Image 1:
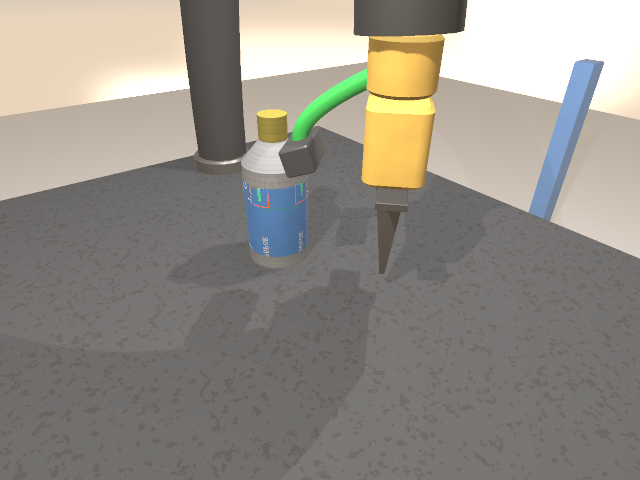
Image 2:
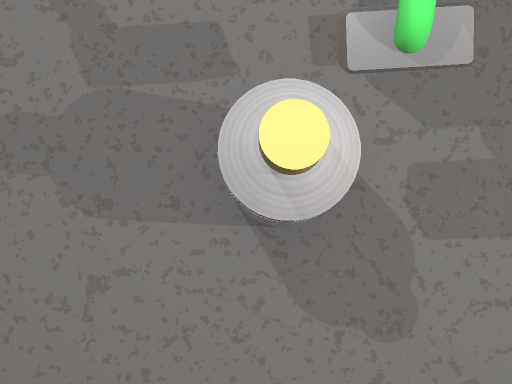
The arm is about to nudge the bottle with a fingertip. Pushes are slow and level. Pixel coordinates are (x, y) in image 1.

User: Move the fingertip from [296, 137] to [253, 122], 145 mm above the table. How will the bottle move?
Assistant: It starts to tip over.
